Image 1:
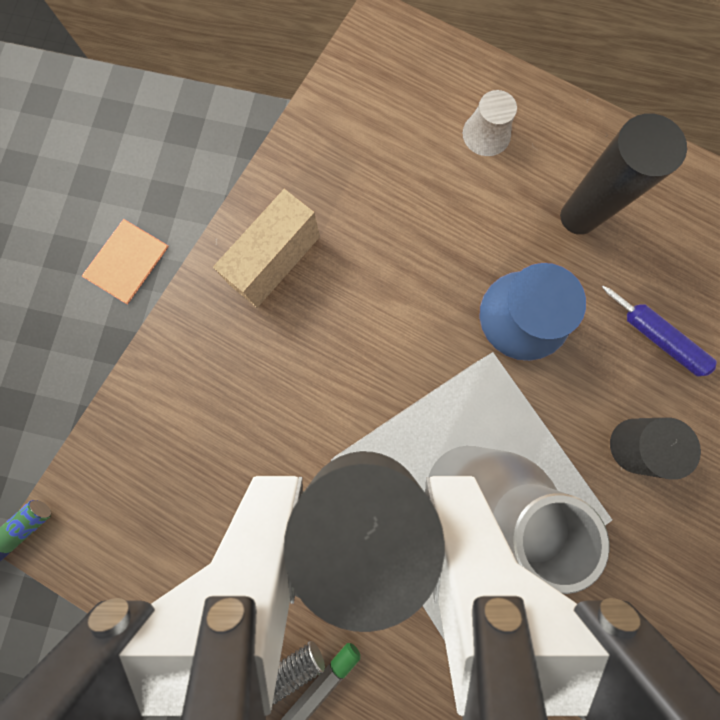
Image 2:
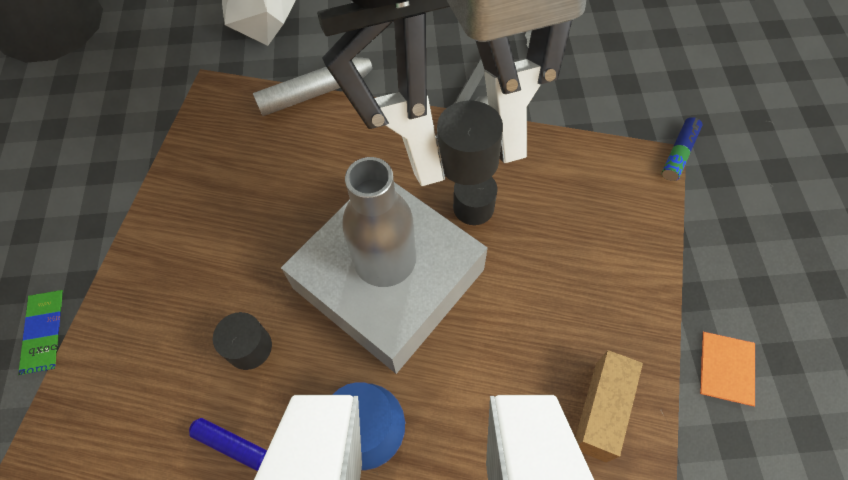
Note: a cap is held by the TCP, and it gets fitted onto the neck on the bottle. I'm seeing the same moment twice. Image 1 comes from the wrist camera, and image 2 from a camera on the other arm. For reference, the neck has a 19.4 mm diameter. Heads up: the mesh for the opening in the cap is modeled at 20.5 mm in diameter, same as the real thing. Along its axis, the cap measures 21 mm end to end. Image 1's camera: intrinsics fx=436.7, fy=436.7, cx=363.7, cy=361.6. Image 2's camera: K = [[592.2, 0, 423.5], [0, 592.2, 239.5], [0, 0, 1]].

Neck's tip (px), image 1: (562,543)
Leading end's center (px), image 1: (364,512)
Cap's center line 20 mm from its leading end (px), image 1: (364,543)
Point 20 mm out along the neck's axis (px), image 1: (619,576)
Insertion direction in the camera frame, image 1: [0.00, 0.15, 0.99]
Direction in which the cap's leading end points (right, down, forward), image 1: [0.00, 0.11, 0.99]
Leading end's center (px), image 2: (468,160)
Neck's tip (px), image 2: (368,176)
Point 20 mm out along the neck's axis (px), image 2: (363,147)
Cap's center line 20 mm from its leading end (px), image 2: (469,128)
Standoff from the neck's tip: 1.7 mm
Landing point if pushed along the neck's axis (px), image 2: (468,162)
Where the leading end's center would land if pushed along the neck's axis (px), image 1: (364,511)

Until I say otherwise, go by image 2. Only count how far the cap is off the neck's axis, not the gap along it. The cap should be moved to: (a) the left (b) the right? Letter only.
a

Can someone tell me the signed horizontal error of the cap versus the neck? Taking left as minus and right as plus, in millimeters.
+40.1 mm

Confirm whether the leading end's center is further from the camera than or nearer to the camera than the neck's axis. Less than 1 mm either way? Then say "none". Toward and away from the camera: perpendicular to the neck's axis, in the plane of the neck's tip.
Further

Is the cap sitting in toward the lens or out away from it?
out

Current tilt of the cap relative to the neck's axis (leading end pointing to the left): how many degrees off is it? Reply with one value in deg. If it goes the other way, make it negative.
-1

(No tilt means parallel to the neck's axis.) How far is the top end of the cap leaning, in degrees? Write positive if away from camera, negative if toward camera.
+2°

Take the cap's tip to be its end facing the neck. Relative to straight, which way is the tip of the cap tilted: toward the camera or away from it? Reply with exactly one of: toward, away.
toward

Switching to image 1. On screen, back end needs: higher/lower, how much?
Higher, 2°

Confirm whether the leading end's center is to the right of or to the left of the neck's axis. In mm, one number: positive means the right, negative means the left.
-39.9

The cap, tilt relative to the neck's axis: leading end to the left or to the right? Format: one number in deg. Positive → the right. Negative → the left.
0

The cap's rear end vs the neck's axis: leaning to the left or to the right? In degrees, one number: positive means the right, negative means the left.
0
